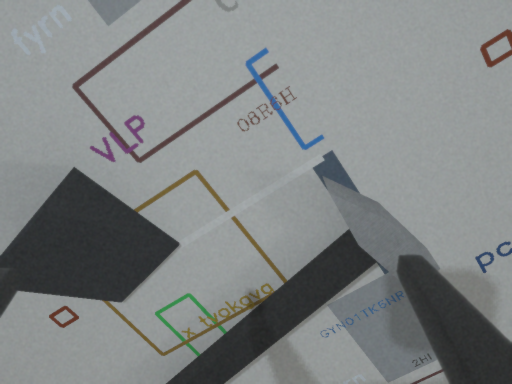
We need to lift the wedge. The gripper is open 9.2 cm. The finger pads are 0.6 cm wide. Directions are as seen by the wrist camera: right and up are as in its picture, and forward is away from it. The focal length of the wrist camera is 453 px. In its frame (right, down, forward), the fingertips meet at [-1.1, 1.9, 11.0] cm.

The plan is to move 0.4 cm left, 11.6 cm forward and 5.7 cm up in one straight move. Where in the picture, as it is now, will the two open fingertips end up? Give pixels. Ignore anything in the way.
[132, 117] and [317, 112]

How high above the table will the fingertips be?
0.9 cm

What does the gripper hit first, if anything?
Nothing

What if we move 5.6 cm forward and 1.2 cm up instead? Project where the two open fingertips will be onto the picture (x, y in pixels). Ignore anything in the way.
[98, 214] and [350, 205]

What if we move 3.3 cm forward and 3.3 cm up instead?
[73, 151] and [364, 143]
